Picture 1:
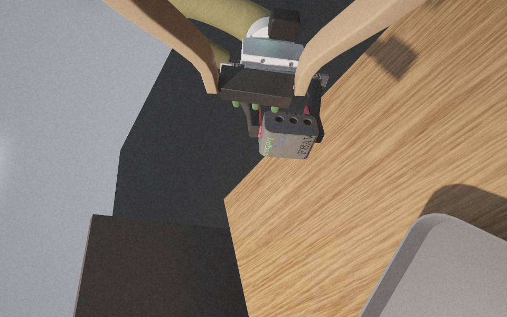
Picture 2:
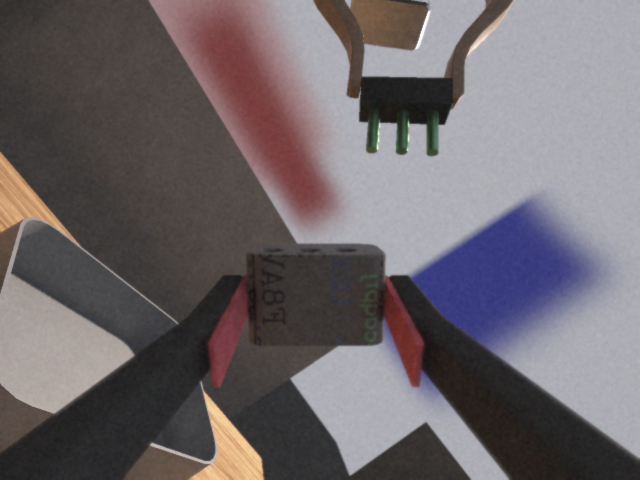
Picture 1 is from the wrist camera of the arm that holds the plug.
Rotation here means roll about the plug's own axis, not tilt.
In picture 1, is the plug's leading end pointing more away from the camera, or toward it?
Away
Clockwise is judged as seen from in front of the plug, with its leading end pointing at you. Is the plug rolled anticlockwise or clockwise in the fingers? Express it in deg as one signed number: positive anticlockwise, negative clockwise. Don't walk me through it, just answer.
7
